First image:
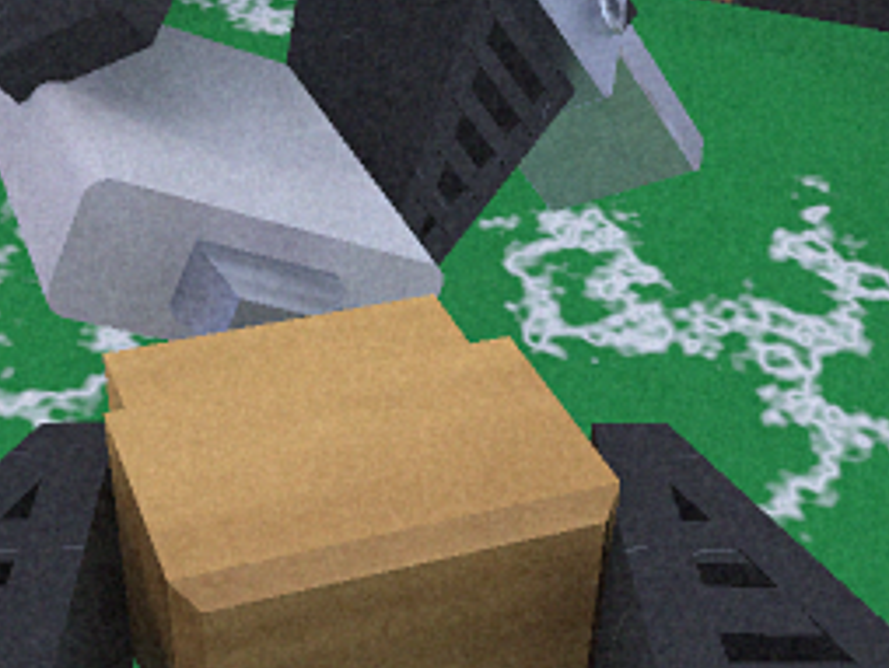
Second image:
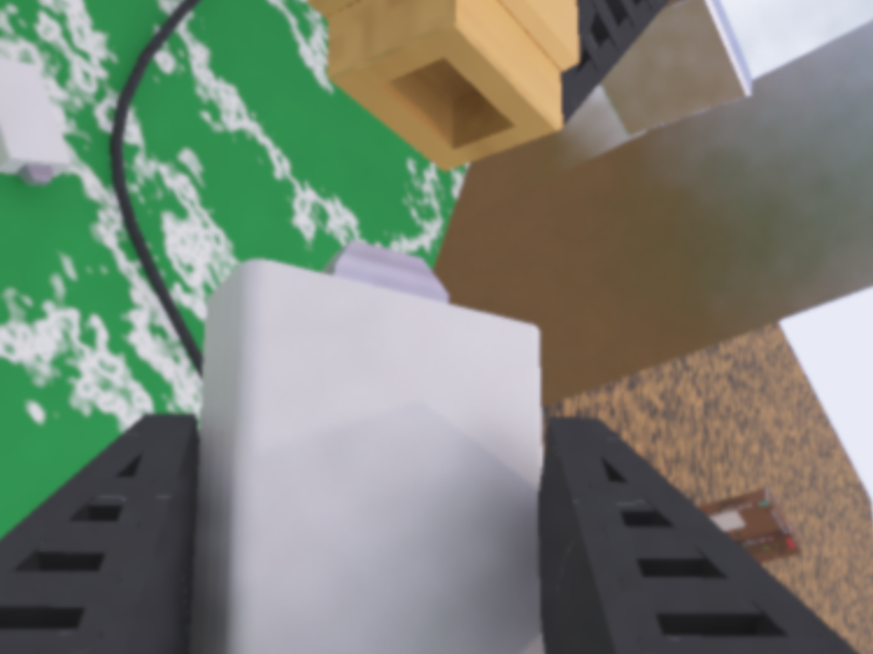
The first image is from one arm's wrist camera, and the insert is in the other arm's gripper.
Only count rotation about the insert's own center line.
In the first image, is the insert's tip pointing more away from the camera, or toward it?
toward
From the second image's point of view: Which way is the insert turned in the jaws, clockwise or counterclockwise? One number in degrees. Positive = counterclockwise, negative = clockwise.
-28
